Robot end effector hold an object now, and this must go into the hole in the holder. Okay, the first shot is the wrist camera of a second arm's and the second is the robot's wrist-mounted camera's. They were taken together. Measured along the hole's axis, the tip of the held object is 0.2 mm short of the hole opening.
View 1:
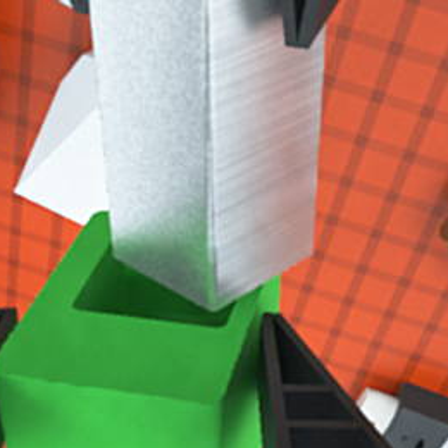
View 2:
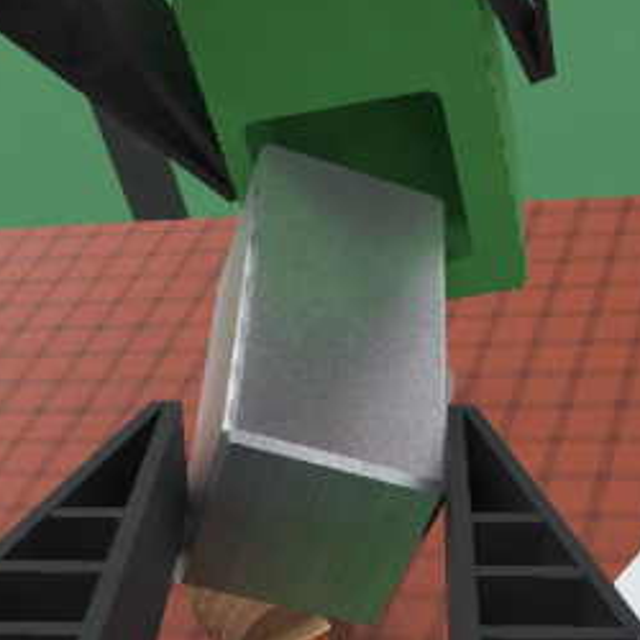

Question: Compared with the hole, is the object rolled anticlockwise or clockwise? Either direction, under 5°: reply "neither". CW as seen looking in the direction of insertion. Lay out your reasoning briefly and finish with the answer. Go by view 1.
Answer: Across its leading end, its midline runs from [164, 285] to [258, 234]
Matched to the hole, that would run from [196, 295] to [227, 226]
So it's rolled about 31° clockwise
Answer: Clockwise
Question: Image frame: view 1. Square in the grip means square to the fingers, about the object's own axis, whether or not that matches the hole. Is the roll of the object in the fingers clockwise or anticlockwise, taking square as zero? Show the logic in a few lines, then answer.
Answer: Across its leading end, its midline runs from [164, 285] to [258, 234]
Square in the fingers, that would run from [182, 292] to [241, 228]
So it's rolled about 19° clockwise
Answer: Clockwise
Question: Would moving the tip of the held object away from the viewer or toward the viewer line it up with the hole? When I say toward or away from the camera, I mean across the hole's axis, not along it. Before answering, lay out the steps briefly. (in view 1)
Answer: View 1: leading end at [213, 258], hole at [167, 275]
View 2: leading end at [328, 242], hole at [362, 193]
Let g be the gap along the axis, d the offset away from view 1's camera, and s the offset to the right in view 1
s ≈ 8.0 mm
In view 1 it looks 2.6 mm out along the axis: 0.84 g + 0.54 d - 0.02 s = 2.6
In view 2 it looks -4.4 mm across the axis (right is positive): 0.52 d - 0.85 s = -4.4
Solving: g = 0.3 mm, d = 4.6 mm
Answer: Toward
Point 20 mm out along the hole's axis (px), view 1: [162, 169]
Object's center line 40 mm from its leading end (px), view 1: [208, 29]
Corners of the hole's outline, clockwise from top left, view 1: [118, 229], [258, 245], [225, 329], [69, 309]
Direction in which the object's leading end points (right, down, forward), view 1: [0.01, 0.76, 0.65]
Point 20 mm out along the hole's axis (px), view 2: [358, 281]
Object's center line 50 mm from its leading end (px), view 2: [310, 492]
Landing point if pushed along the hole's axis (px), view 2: [328, 242]
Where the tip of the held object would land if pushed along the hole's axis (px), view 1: [213, 259]
